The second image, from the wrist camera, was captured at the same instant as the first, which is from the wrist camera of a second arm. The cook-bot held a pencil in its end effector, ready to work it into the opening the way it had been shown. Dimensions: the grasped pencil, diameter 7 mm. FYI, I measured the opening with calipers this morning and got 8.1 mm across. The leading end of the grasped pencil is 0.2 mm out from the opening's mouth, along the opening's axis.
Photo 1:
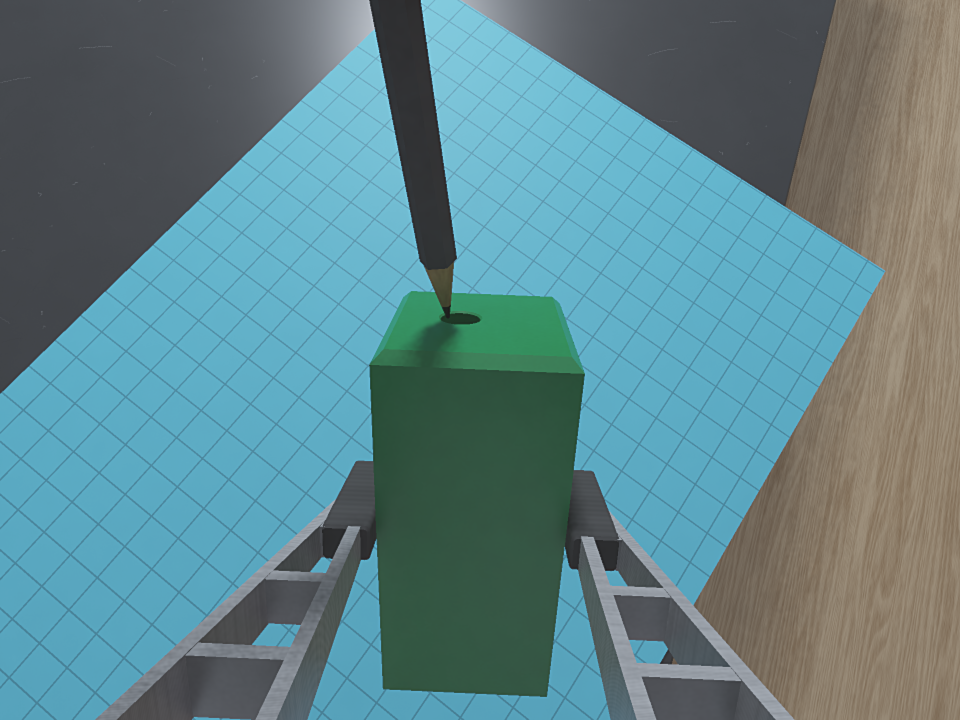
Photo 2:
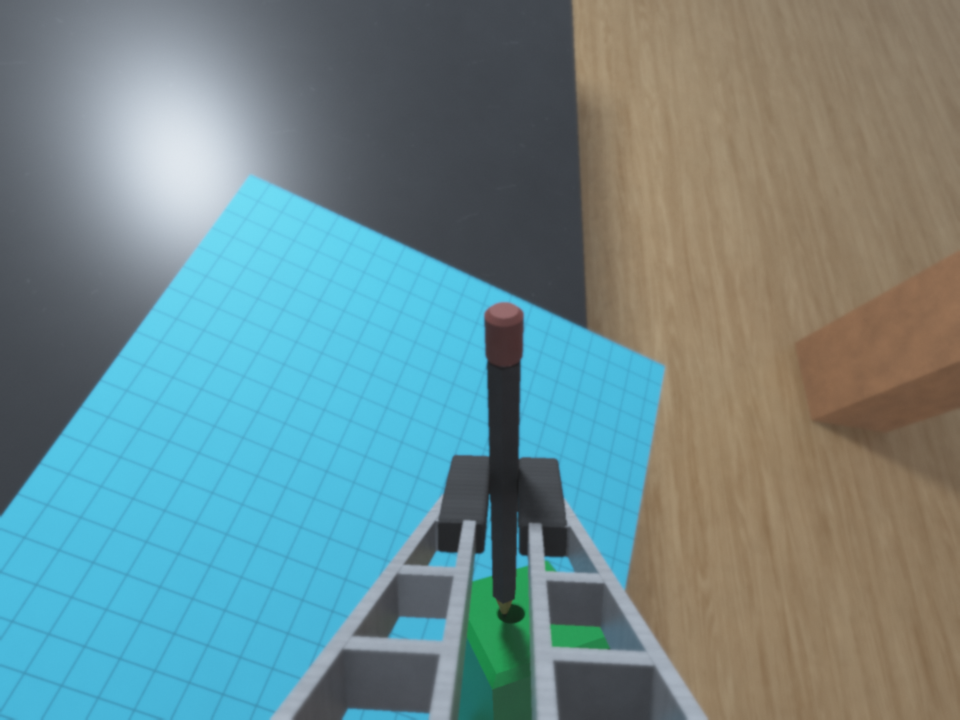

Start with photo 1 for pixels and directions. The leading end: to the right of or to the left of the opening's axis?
Left
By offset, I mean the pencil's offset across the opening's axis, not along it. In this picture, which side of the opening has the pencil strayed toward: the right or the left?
It has strayed toward the left.
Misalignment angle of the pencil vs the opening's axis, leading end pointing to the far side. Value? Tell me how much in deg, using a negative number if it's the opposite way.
21
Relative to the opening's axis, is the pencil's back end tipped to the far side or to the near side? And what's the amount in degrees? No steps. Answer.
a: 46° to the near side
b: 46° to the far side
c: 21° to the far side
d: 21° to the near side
d
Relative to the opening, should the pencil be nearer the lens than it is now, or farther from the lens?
Farther
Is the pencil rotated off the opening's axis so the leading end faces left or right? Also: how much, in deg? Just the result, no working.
Right, 8°
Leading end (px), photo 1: [448, 317]
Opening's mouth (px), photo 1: [460, 317]
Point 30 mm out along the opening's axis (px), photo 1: [464, 161]
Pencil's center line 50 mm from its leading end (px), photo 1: [402, 45]
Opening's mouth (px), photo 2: [511, 612]
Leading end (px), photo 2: [504, 616]
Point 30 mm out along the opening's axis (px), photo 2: [507, 524]
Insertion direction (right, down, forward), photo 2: [0.05, 0.95, 0.31]
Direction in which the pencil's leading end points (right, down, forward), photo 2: [0.03, 0.77, 0.64]
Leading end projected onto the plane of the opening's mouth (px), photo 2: [504, 617]
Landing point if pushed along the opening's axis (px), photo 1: [448, 318]
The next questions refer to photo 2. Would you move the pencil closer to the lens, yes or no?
No
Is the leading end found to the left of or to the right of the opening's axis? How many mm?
Left, 2.0 mm
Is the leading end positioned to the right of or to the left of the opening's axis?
Left
